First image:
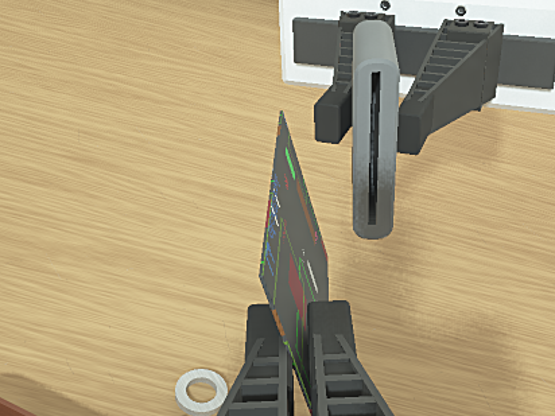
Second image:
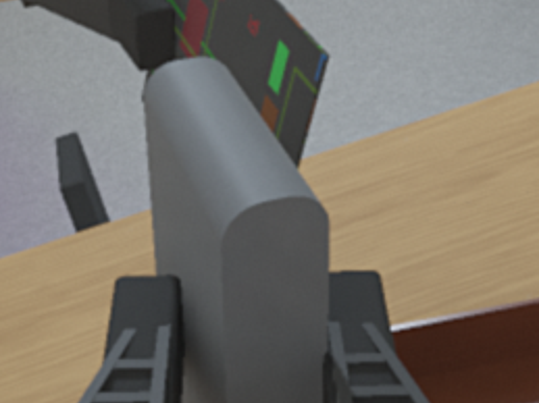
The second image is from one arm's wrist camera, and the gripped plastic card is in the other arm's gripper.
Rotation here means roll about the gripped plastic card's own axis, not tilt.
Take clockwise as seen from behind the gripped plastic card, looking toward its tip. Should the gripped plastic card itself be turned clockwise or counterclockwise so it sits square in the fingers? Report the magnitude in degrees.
clockwise, 14 deg
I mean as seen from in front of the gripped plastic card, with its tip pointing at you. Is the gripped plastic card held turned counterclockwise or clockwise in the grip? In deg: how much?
clockwise, 14 deg
